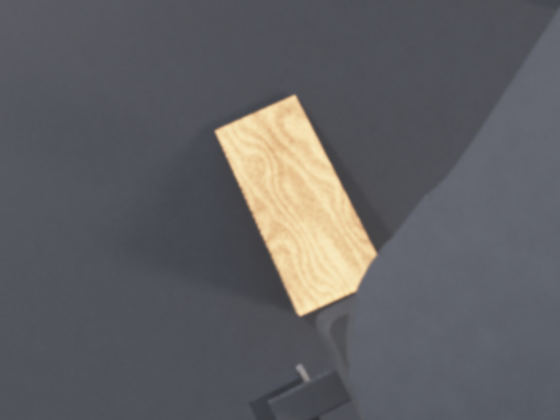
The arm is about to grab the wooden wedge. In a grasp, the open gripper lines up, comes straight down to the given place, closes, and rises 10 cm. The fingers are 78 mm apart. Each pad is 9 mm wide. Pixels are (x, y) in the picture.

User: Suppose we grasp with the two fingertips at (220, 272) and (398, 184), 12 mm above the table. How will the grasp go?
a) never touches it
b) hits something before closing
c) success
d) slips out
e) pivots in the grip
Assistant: c
